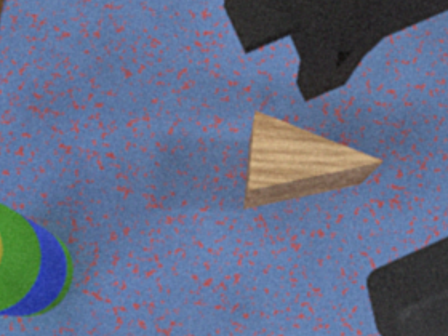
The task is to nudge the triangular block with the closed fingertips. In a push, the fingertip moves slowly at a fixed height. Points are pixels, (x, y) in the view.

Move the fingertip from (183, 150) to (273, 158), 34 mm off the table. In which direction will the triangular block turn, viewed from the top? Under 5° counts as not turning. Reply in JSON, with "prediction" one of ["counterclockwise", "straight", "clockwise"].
{"prediction": "straight"}
